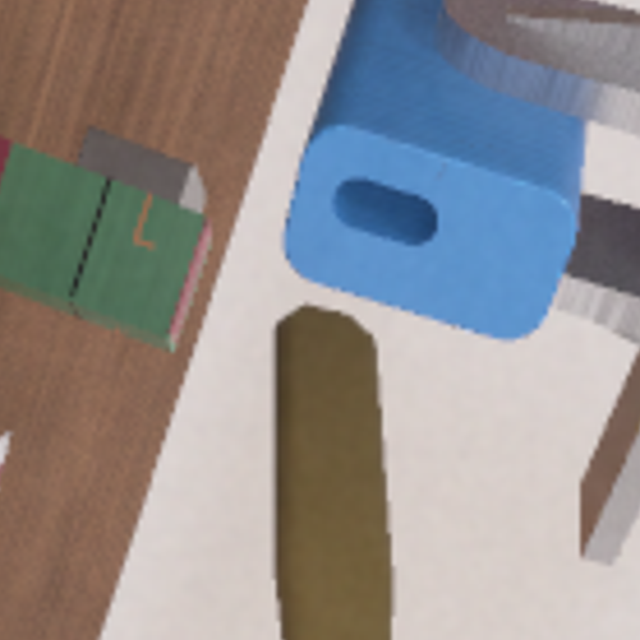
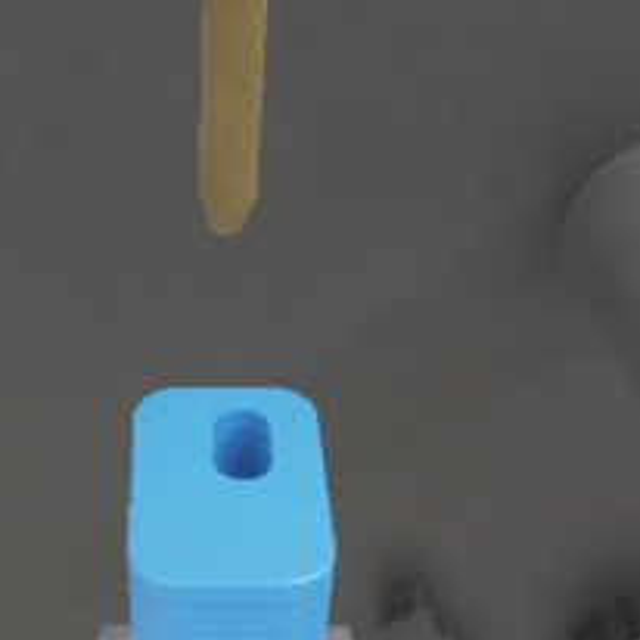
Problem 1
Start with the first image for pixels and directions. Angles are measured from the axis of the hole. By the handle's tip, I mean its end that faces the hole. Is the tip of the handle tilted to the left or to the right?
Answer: The tip is tilted to the left.
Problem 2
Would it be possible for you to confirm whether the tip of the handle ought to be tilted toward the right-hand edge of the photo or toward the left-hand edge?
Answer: It ought to be tilted toward the right-hand edge.
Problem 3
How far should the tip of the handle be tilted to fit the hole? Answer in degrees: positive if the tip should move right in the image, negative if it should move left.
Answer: +10°
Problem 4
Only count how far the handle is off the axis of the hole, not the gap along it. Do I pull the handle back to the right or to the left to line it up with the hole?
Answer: right
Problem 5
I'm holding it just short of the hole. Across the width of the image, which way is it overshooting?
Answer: To the left.
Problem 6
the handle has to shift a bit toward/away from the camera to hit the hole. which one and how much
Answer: toward, 2.0 mm
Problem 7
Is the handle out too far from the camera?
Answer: Yes
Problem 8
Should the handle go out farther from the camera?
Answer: No
